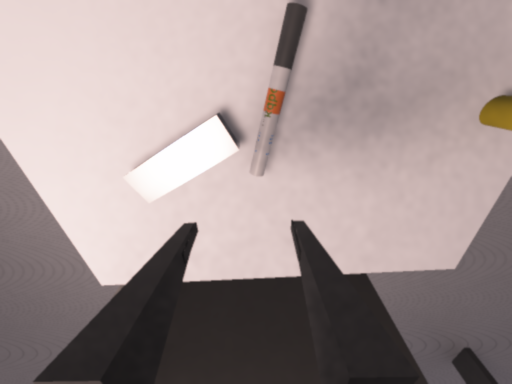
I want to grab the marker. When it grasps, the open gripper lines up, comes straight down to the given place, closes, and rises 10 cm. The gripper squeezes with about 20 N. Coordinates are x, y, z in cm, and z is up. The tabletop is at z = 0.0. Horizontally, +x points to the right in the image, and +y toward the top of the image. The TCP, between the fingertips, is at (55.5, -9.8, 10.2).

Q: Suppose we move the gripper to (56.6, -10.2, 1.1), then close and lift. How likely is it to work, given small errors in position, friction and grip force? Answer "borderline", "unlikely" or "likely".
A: borderline

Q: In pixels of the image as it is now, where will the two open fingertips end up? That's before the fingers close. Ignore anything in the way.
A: (229, 175) and (287, 173)
